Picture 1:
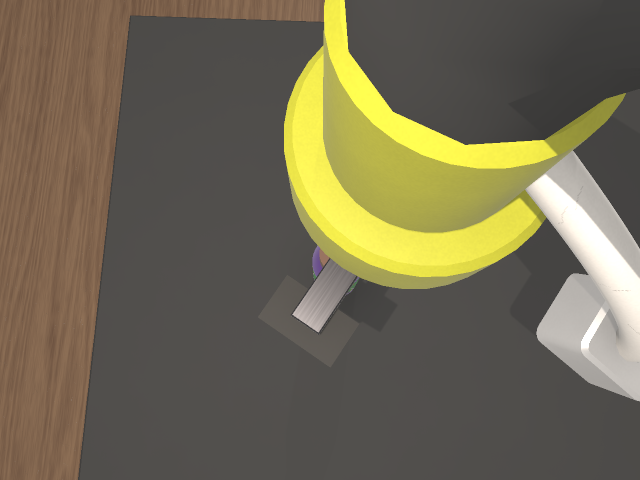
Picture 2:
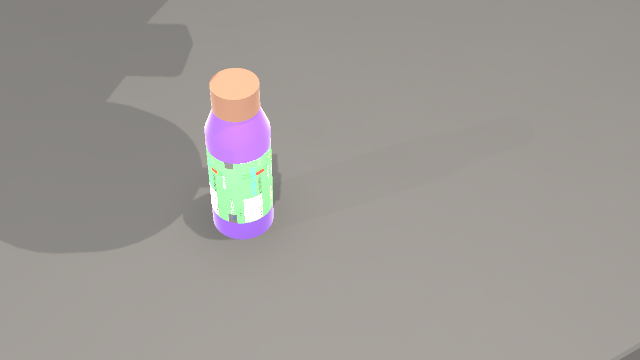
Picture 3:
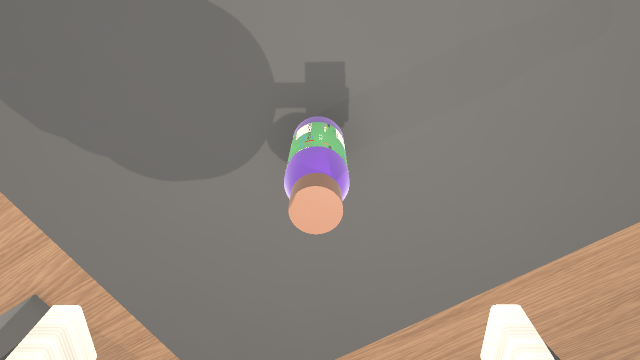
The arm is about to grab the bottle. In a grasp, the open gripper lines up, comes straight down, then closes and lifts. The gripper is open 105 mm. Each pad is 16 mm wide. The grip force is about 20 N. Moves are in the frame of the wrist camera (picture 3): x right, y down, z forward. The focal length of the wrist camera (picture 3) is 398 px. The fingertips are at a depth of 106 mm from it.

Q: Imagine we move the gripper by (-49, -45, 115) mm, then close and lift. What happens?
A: A finger hits the bottle on the way in.

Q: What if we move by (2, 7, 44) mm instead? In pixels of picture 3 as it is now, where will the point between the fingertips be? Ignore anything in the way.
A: (302, 306)

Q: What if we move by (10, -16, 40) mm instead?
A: (322, 245)
